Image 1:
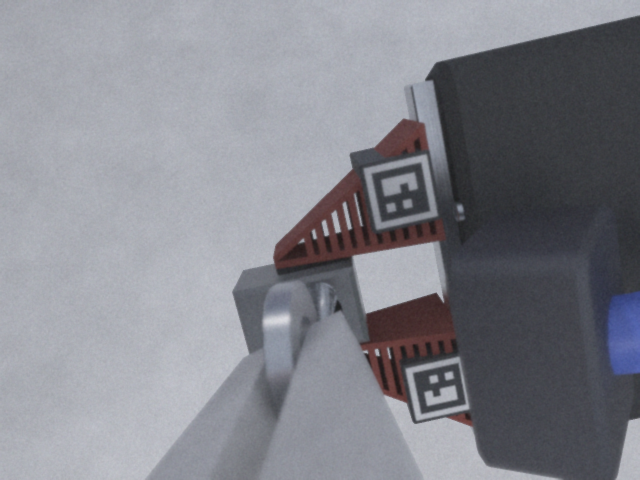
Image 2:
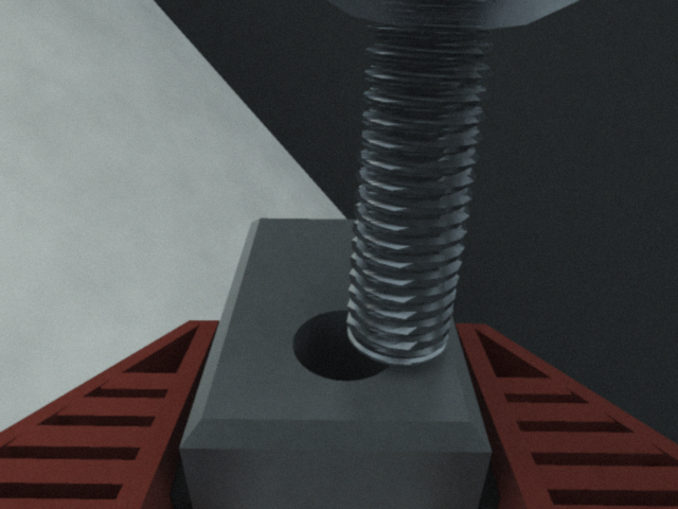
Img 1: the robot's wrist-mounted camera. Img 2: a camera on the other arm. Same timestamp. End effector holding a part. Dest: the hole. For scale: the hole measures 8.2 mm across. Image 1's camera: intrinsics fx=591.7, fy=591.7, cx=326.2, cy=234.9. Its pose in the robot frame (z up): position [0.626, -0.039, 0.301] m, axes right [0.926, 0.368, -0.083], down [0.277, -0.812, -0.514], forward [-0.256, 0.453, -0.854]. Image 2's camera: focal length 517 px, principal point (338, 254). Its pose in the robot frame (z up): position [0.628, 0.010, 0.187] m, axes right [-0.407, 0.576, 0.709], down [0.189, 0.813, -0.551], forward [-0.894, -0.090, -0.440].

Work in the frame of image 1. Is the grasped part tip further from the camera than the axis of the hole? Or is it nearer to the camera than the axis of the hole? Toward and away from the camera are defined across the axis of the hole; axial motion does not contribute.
Nearer

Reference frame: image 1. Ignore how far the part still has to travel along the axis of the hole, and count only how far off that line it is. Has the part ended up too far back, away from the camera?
No

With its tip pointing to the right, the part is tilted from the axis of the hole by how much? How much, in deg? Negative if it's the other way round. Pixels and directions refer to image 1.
5

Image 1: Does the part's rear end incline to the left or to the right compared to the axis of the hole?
Left

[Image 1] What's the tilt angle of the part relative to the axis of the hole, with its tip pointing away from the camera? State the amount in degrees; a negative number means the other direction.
0

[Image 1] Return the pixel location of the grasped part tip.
(321, 297)

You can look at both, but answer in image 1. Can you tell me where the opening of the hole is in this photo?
(326, 310)

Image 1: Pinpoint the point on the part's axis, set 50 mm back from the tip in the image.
(286, 395)

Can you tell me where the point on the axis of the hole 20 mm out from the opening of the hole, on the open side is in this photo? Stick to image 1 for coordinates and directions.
(324, 344)

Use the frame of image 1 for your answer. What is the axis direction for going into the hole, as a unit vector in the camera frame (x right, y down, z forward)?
[0.01, -0.24, 0.97]

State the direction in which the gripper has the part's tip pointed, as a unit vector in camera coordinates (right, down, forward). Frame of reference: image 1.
[0.11, -0.23, 0.97]

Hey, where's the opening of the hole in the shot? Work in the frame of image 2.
(345, 342)

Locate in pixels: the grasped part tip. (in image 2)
(396, 336)

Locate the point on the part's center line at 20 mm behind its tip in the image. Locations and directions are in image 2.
(427, 64)

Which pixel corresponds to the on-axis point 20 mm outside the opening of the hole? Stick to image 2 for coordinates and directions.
(351, 77)

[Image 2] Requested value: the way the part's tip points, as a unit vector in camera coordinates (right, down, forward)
[-0.04, 0.90, 0.44]

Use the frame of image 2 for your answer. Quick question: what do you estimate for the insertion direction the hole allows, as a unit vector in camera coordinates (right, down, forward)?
[-0.01, 0.85, 0.52]

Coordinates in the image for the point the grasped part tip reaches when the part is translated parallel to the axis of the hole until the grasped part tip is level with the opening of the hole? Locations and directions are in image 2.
(396, 341)

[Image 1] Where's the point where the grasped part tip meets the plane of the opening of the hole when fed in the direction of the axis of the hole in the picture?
(321, 296)

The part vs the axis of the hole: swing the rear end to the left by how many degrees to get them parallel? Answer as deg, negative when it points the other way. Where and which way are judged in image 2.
1
